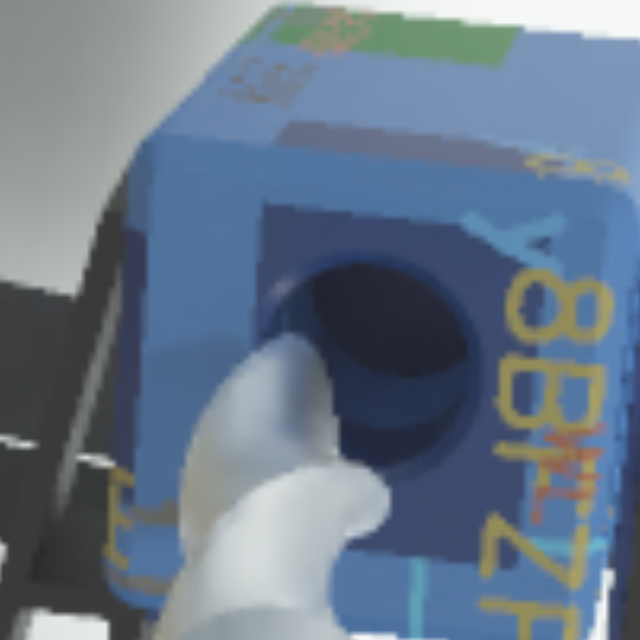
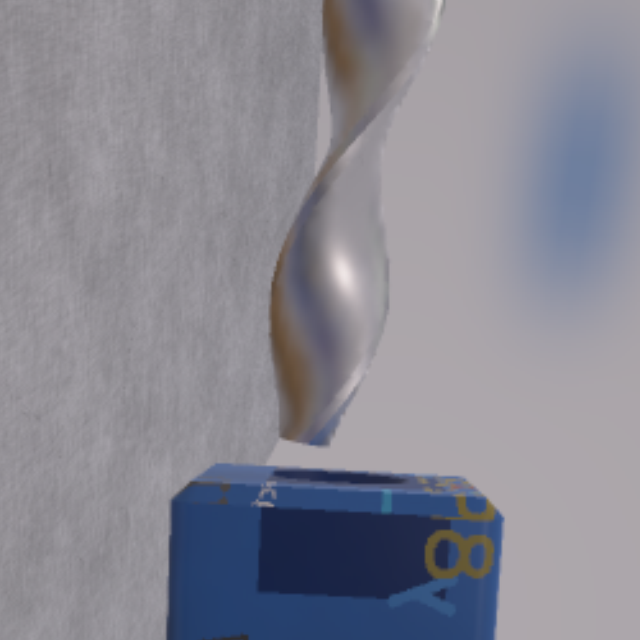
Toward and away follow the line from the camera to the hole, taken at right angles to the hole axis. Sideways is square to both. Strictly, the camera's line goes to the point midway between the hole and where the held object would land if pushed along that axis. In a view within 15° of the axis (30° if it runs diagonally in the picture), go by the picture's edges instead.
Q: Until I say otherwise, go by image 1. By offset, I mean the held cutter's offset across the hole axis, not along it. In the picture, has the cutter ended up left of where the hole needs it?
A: Yes

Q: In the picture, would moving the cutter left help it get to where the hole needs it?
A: No

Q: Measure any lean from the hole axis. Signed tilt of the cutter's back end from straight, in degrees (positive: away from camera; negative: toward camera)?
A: -3.5°

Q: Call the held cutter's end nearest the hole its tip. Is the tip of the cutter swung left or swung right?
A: It's swung left.

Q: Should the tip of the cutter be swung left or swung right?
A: It should be swung right.

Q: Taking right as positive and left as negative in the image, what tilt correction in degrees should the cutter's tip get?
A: 6.6°

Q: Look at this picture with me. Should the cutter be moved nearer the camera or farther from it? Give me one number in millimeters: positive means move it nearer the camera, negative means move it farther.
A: +4.1 mm

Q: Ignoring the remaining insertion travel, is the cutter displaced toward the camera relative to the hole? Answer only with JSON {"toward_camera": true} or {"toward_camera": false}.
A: {"toward_camera": false}
